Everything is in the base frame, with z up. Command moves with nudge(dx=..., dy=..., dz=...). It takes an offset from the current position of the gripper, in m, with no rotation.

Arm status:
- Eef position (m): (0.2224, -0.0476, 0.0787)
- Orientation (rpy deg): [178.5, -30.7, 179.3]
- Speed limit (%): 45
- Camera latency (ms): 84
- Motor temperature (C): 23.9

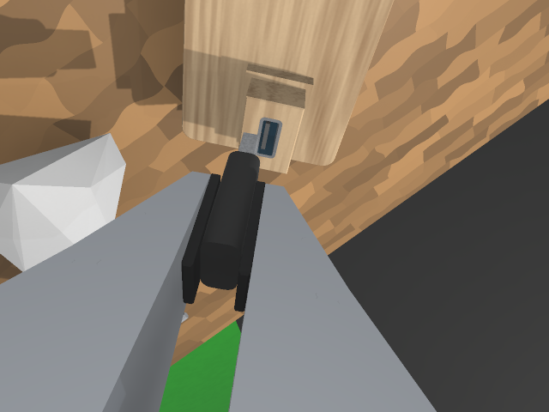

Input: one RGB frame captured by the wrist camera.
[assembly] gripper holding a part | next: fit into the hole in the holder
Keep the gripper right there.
nudge(dx=0.0000, dy=0.0000, dz=0.0000)
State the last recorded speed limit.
45%
